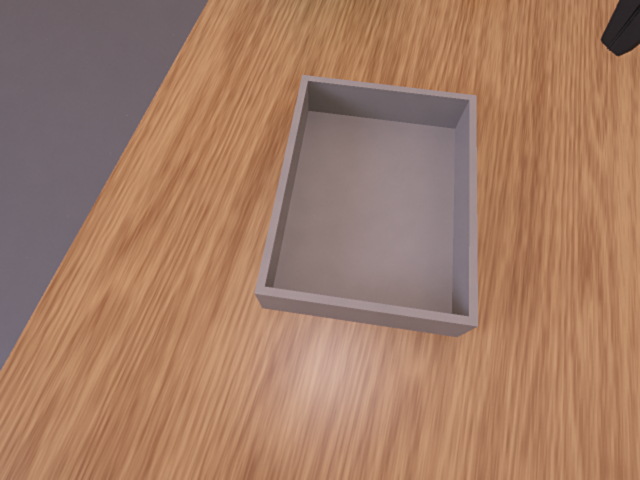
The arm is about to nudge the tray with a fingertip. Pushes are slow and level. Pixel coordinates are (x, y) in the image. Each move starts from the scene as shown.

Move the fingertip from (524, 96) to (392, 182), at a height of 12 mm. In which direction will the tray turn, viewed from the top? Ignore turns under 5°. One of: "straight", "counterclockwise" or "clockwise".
counterclockwise

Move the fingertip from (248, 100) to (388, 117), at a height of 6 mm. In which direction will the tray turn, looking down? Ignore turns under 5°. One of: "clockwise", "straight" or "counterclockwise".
clockwise

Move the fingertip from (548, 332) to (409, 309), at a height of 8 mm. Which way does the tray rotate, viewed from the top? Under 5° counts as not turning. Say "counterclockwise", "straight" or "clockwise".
clockwise

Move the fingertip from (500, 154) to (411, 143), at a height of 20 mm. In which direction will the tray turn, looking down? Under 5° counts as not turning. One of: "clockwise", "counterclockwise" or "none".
counterclockwise

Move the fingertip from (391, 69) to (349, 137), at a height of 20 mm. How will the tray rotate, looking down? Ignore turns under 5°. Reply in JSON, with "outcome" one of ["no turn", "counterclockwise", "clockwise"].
{"outcome": "counterclockwise"}

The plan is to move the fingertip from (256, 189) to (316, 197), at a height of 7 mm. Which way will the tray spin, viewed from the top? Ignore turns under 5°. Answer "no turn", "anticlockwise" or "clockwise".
no turn
